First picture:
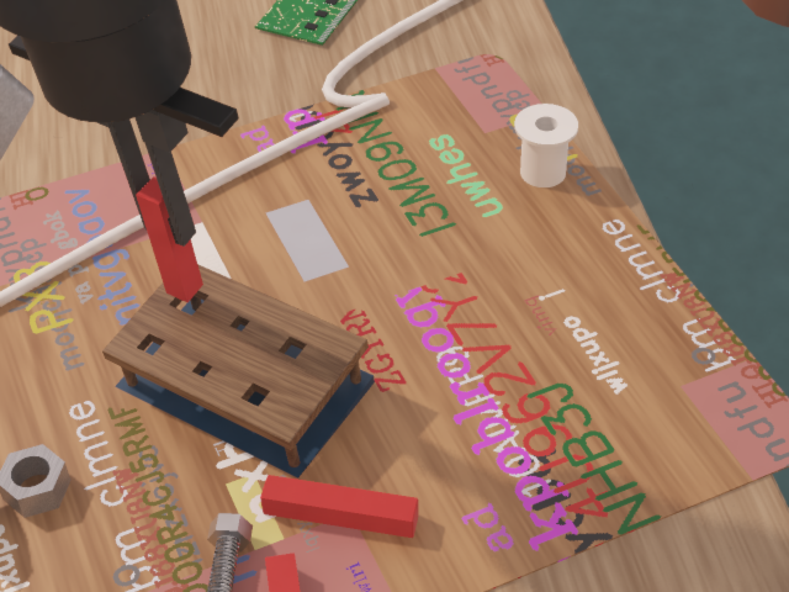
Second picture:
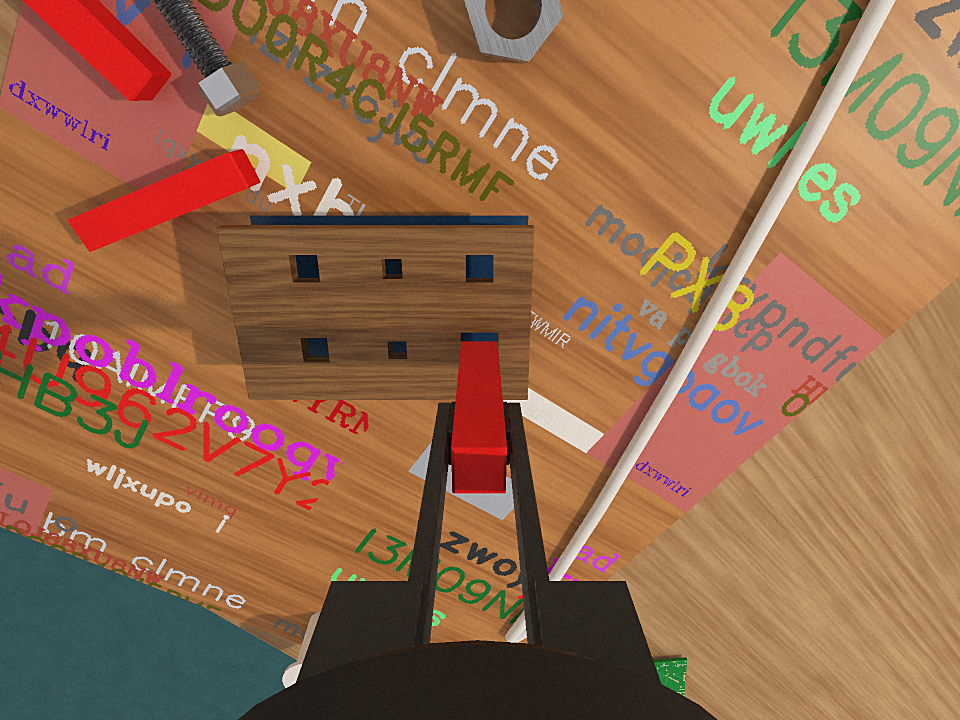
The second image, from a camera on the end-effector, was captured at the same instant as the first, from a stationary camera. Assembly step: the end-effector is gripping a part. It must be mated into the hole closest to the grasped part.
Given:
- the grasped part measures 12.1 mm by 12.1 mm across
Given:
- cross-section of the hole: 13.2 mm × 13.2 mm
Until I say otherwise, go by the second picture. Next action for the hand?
It's lined up and straight, so slide it straight in.
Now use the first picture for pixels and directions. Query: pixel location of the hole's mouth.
[188, 300]
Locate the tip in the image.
[185, 289]
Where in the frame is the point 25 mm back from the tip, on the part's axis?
[174, 253]
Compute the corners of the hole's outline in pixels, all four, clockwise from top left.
[186, 284], [209, 295], [191, 315], [168, 304]
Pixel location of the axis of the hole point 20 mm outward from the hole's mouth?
[180, 271]
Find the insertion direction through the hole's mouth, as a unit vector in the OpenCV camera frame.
[0.07, 0.63, 0.77]
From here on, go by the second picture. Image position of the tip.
[479, 357]
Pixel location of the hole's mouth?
[479, 350]
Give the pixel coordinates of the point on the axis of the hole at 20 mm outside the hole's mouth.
[479, 373]
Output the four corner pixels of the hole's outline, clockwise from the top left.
[460, 332], [498, 332], [498, 367], [460, 367]
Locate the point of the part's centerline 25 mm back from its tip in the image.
[479, 390]
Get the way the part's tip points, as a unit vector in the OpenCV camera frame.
[0.00, -0.39, 0.92]
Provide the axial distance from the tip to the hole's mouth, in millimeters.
7.9
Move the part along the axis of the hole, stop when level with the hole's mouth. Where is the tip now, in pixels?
[479, 349]
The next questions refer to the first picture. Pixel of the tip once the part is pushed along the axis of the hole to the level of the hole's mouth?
[188, 300]
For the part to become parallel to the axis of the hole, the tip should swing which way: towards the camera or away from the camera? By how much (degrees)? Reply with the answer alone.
0°
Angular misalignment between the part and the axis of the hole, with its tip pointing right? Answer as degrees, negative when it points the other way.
0
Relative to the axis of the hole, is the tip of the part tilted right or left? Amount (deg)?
0°
